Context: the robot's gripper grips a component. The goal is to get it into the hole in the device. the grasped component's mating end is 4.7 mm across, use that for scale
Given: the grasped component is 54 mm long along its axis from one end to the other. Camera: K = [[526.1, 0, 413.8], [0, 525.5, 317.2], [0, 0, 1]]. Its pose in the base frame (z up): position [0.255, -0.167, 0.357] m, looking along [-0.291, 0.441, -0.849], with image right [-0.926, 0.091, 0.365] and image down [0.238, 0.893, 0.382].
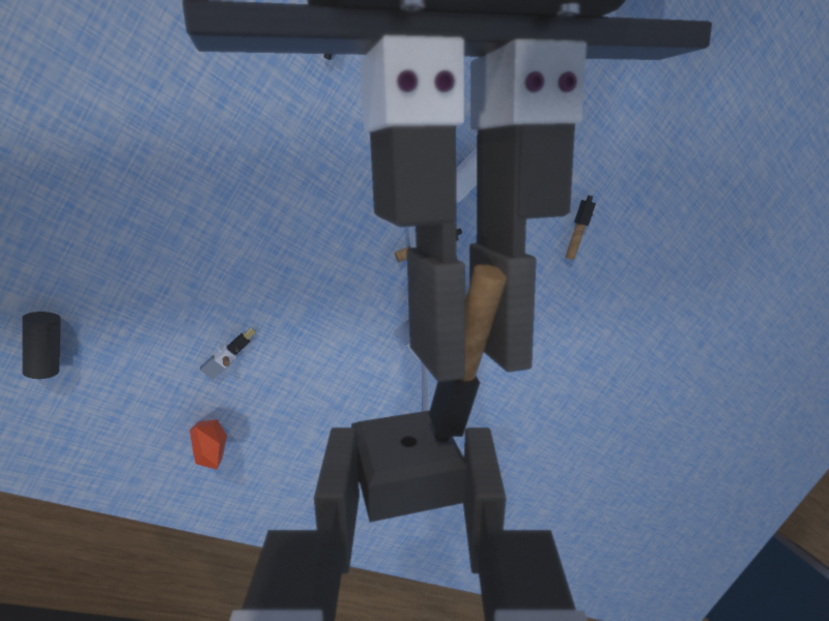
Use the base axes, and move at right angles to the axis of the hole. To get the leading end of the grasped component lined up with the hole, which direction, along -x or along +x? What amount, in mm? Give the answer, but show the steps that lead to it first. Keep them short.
Move right ≈ -9.7 mm, along [-0.91, 0.11, 0.40]
Move to the far side ≈ 0.8 mm, along [-0.41, -0.01, -0.91]
x: -9.7 × -0.91 + 0.8 × -0.41 = 8.5 mm
=> +x, 8.5 mm
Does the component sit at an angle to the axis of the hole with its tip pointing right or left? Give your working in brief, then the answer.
Tip at (441, 437)
50 mm back along its center line: (486, 287)
If it were straight, that would be at (450, 280)
The difference has a component of 35.8 px right
At about 4.03 px/mm, that's 35.8 / 4.03 = 8.9 mm
Its rear end leans asin(8.9 / 50) = 10° that way, so its tip points left
=> left
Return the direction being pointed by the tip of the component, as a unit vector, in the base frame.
[0.24, 0.96, -0.16]
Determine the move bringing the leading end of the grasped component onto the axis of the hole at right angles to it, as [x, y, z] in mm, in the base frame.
[8.5, -1.1, -4.7]
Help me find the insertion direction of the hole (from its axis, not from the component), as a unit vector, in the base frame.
[0.10, 0.99, -0.05]
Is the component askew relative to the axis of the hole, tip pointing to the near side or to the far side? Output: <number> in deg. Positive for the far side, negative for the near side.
2
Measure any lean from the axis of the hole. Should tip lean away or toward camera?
toward
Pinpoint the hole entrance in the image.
(408, 441)
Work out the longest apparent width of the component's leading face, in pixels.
16 px
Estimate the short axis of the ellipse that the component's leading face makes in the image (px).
10 px
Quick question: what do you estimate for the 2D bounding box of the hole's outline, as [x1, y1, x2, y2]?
[400, 436, 417, 447]
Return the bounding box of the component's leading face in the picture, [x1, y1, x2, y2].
[434, 431, 449, 442]
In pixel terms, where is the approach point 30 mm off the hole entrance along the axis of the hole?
(410, 355)
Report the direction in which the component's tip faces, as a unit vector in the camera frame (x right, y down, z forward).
[-0.19, 0.85, 0.48]
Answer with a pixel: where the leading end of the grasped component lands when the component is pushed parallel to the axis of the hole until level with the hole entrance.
(441, 444)
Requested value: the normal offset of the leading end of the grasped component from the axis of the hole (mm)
9.8 mm
